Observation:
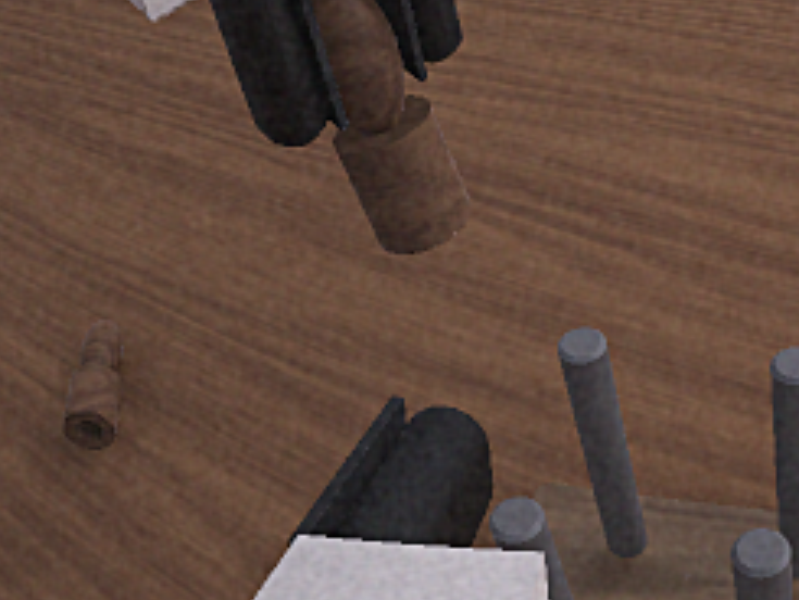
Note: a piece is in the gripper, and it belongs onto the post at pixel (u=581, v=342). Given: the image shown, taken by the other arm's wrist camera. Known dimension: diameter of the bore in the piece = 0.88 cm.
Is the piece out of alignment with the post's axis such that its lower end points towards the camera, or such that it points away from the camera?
towards

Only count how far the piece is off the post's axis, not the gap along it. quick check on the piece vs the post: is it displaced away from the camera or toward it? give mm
away from the camera, 7 mm

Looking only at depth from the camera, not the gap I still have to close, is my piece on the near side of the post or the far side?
It's on the far side.

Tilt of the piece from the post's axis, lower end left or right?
right

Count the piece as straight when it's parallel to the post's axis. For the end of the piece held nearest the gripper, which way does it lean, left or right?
left

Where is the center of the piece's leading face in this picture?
(425, 224)

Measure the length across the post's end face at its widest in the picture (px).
40 px

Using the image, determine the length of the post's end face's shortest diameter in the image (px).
28 px

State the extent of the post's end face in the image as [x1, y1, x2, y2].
[561, 327, 600, 356]

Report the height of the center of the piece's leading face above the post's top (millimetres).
27 mm

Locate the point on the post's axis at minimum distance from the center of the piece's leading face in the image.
(555, 221)

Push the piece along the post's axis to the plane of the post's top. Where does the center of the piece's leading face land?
(462, 342)

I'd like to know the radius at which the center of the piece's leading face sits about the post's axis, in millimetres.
21 mm
